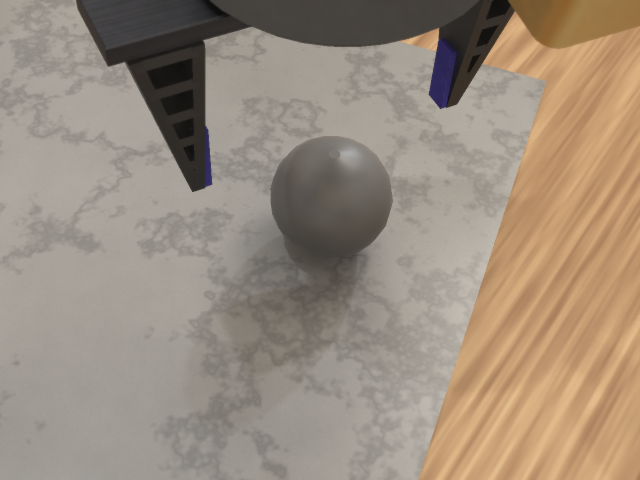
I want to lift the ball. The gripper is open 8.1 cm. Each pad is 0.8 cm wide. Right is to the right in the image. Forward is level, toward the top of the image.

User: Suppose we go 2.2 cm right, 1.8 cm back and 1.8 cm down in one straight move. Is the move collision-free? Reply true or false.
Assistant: true
